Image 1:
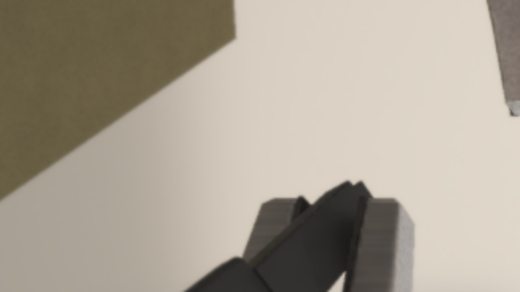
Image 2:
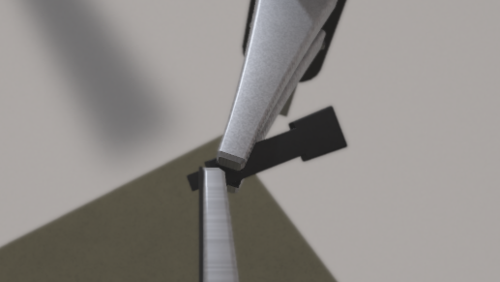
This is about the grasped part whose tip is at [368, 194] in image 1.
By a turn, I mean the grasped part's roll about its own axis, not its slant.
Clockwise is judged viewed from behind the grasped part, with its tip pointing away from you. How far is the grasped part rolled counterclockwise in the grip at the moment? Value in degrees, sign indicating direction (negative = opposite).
29

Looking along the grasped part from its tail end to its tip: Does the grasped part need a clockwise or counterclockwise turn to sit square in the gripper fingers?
clockwise

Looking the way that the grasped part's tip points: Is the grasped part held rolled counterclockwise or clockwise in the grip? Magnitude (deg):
29° counterclockwise

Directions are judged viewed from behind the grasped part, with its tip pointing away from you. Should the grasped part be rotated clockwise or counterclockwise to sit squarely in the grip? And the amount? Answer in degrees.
29° clockwise
